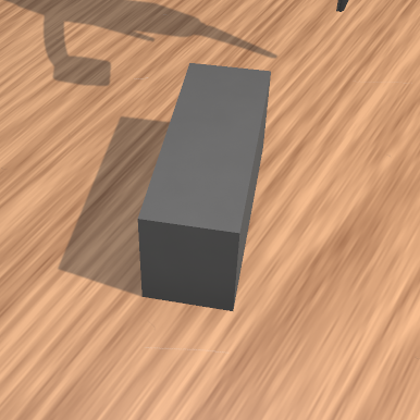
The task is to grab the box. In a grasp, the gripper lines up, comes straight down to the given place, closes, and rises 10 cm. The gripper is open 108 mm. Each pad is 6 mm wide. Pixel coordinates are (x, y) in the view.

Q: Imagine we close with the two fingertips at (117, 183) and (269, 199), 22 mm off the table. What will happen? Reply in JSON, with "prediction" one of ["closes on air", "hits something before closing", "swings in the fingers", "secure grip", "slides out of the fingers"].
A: {"prediction": "secure grip"}
